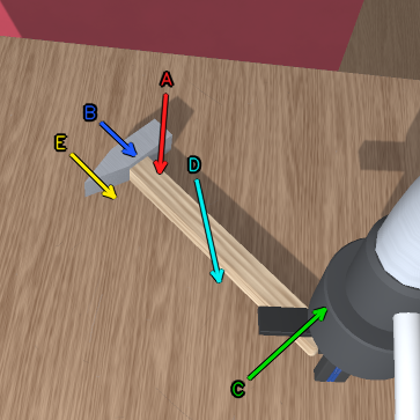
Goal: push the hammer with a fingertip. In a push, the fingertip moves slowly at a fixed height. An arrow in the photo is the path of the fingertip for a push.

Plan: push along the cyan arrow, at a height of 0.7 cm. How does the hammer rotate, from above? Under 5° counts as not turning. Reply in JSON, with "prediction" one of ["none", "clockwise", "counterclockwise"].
{"prediction": "clockwise"}

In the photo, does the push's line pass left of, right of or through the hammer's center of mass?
Right of it

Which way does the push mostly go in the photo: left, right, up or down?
down
